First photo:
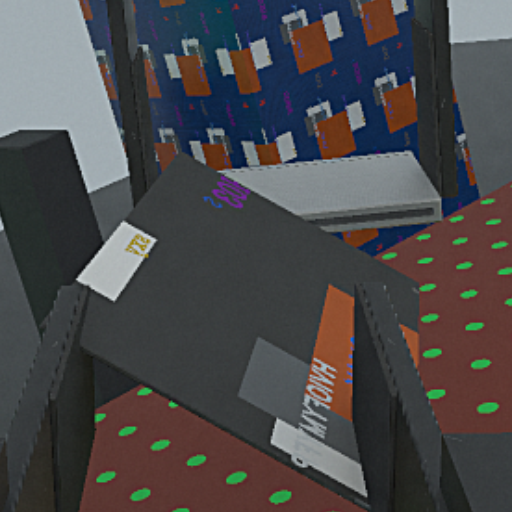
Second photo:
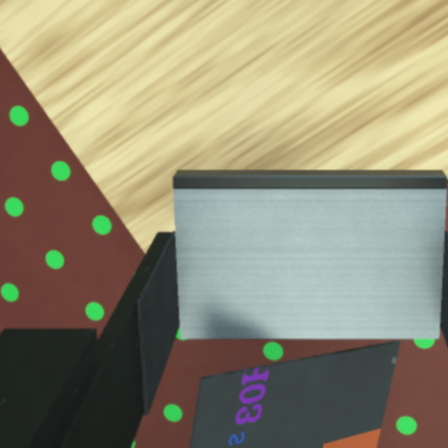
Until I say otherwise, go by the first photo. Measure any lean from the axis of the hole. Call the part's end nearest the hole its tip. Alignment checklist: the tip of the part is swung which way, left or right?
right
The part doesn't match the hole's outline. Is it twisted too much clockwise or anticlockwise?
clockwise
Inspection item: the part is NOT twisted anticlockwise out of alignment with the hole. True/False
True
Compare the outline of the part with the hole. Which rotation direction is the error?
Clockwise
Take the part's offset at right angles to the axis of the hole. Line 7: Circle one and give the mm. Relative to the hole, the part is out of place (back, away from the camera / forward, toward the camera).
Forward, toward the camera, 2.8 mm
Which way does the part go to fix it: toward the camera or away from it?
Away from the camera, 2.8 mm.
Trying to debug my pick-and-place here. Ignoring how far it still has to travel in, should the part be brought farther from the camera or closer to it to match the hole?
Farther
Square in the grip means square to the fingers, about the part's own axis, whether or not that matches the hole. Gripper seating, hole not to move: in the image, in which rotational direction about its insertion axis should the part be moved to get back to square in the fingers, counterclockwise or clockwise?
Counterclockwise
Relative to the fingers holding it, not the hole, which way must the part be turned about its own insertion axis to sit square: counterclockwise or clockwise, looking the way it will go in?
Counterclockwise
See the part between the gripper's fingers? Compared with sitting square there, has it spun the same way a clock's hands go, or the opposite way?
It has spun the same way as a clock's hands, by 28°.
